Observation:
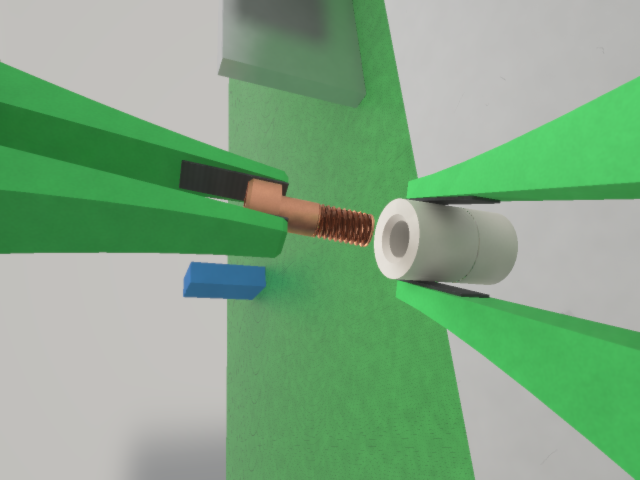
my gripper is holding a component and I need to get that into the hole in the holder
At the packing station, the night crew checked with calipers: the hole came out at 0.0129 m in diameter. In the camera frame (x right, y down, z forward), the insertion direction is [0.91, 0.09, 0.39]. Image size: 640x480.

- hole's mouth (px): (394, 238)
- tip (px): (368, 230)
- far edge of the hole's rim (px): (384, 237)
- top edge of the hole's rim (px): (397, 219)
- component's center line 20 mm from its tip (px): (313, 219)
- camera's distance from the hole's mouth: 15.2 cm
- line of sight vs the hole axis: 57 degrees
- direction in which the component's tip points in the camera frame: [0.96, 0.18, 0.22]
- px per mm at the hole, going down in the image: 2.9
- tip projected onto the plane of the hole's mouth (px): (386, 232)

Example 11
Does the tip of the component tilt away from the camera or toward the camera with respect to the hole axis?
toward

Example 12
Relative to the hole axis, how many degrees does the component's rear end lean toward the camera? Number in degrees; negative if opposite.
-11

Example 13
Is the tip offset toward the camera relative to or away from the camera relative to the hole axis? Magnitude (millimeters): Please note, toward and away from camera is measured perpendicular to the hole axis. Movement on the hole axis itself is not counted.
away, 5.7 mm

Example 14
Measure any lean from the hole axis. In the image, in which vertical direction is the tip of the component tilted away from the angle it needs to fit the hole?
Down

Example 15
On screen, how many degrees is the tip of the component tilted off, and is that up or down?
5°, down
